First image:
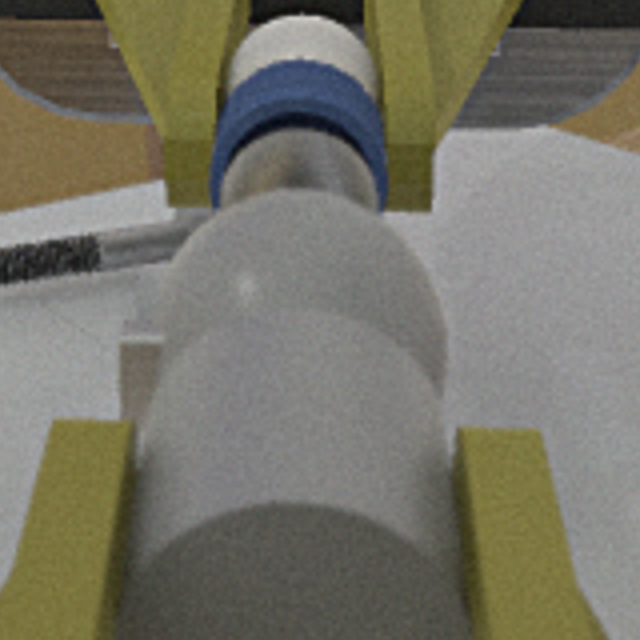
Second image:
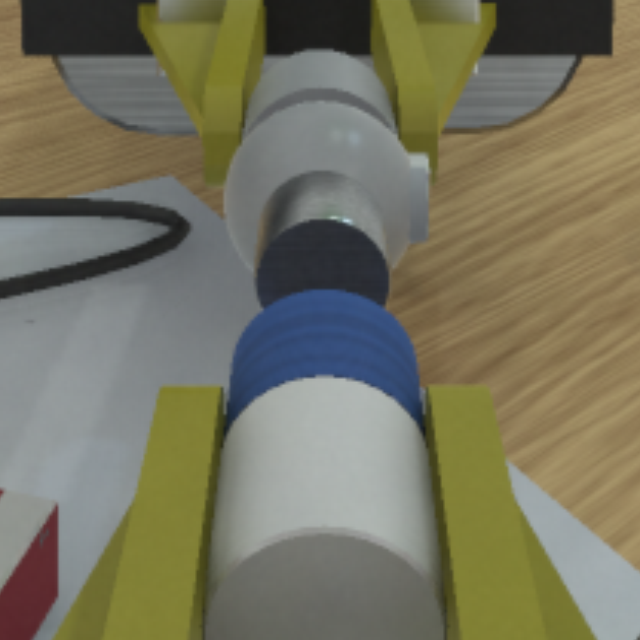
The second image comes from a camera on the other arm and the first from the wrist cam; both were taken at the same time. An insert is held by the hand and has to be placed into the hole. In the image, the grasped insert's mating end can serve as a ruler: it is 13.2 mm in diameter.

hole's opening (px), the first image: (298, 184)
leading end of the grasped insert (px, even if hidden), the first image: (298, 199)
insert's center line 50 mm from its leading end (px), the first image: (293, 573)
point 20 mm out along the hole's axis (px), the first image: (295, 265)
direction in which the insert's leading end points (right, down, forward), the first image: [0.02, -0.24, 0.97]
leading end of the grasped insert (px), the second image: (322, 282)
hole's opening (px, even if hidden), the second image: (324, 373)
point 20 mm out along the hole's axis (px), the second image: (324, 266)
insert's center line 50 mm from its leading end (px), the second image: (320, 136)
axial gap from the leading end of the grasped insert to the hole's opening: 11.6 mm
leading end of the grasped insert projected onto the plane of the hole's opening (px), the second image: (322, 346)
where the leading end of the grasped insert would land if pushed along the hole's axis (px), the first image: (300, 156)

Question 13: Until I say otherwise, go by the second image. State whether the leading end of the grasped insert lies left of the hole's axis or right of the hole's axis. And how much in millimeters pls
left, 0.2 mm

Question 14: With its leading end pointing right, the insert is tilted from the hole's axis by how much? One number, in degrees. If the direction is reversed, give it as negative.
0

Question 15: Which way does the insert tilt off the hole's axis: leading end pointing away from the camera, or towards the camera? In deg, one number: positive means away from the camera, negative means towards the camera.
-6

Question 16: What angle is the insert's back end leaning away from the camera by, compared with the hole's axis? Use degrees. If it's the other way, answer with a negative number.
6

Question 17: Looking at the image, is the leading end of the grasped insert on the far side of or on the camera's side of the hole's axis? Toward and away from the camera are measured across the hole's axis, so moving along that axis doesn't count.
camera's side
